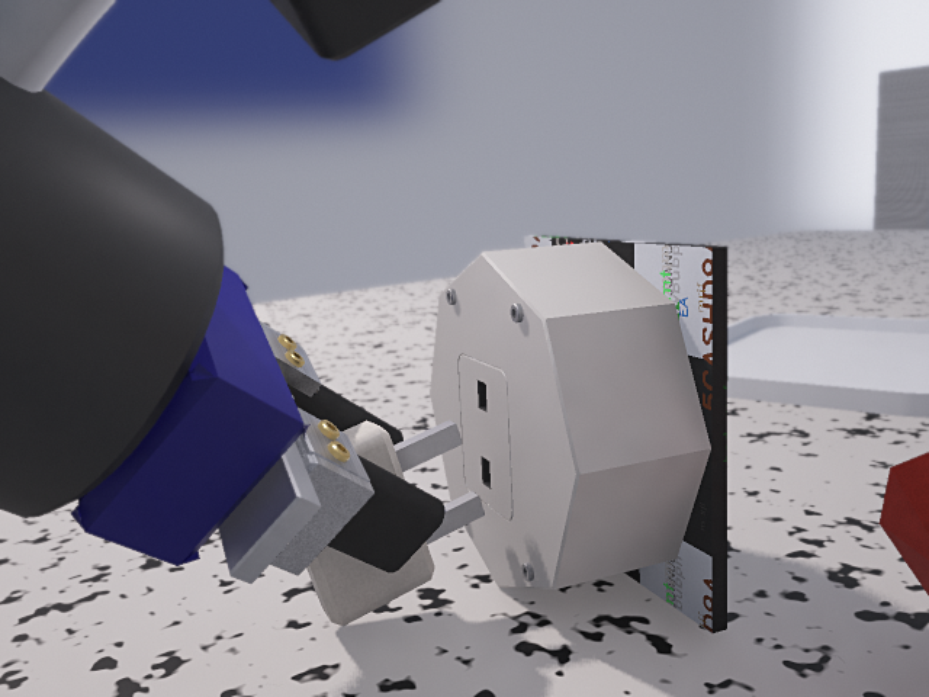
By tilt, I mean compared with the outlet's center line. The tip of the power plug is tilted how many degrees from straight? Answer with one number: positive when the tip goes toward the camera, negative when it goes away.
+3°
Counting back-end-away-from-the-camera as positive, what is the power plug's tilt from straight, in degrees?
3 degrees
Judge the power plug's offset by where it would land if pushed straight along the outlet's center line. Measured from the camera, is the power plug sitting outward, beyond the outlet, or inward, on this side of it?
Inward
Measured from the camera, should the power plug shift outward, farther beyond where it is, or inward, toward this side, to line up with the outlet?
Outward
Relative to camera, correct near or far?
Far
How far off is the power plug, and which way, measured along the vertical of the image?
8.1 mm toward the bottom
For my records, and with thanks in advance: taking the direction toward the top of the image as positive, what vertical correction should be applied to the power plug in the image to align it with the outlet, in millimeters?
+8.1 mm
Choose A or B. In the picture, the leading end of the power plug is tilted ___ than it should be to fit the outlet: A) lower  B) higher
B
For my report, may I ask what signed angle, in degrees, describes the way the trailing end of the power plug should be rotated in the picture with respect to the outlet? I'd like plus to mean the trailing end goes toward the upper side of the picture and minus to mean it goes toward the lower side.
+15°
